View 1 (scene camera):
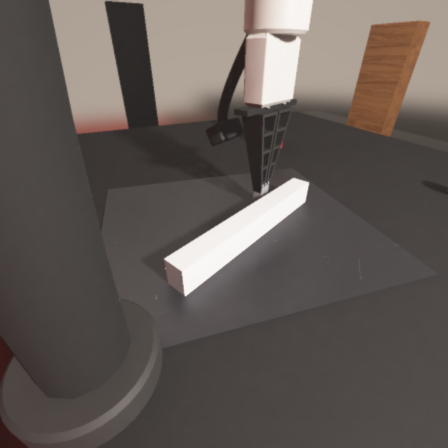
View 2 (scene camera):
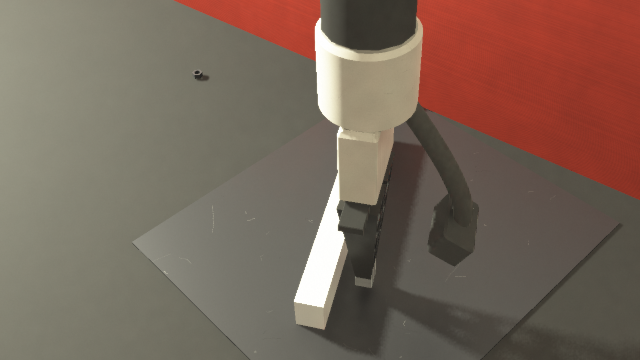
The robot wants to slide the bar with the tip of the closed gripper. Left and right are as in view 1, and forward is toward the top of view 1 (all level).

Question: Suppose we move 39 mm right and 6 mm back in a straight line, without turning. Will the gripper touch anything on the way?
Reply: Yes.
